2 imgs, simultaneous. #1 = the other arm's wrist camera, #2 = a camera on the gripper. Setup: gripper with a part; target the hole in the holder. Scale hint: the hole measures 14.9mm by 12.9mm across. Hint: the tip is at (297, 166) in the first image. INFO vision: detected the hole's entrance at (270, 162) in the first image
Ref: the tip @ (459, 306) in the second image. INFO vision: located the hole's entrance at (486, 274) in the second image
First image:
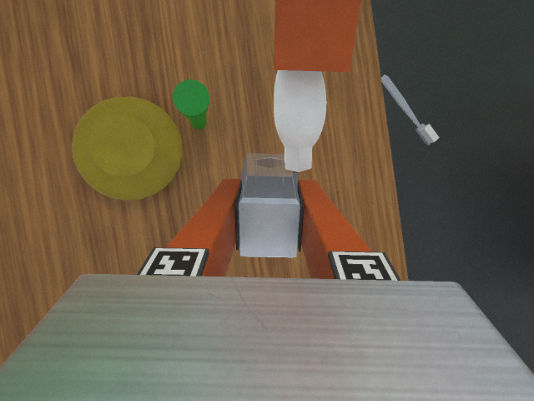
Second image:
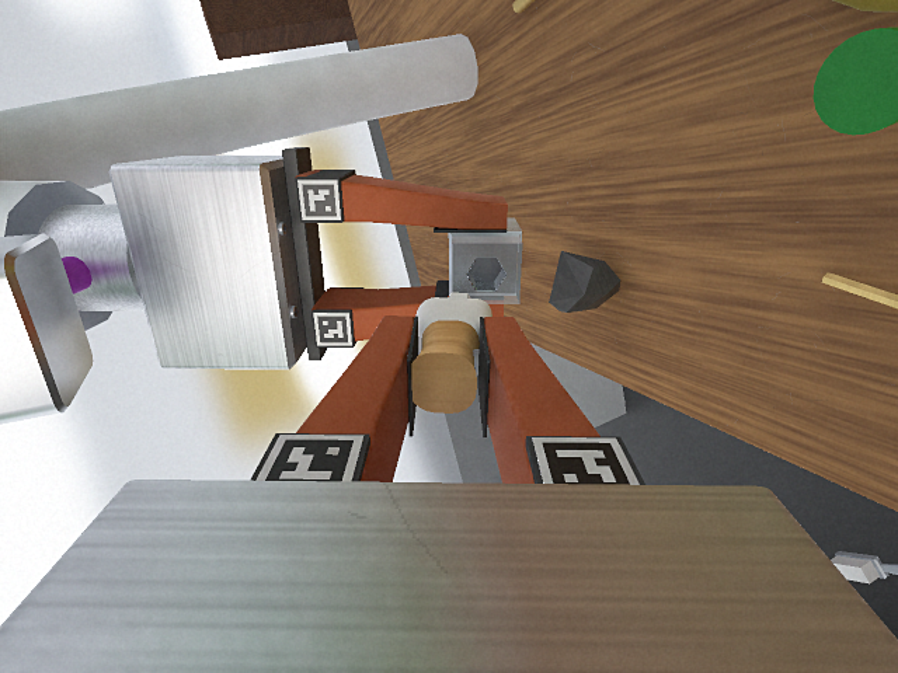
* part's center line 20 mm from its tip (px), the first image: (298, 120)

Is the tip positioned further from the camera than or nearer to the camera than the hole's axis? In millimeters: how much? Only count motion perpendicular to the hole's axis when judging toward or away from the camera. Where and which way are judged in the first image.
10 mm nearer
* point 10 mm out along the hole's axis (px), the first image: (270, 141)
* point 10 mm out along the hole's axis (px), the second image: (487, 282)
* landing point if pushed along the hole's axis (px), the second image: (459, 304)
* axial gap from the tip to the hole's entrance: 2 mm

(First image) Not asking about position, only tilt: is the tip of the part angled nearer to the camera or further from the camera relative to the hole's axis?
further
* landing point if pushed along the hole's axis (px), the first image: (297, 170)
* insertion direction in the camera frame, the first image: [-0.01, 0.91, 0.42]
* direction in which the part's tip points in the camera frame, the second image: [0.09, -0.32, 0.94]
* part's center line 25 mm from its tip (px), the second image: (454, 328)

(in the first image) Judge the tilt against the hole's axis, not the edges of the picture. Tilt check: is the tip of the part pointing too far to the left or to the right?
right

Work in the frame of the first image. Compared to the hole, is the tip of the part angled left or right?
Right.
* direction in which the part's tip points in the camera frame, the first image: [0.05, 0.88, 0.47]
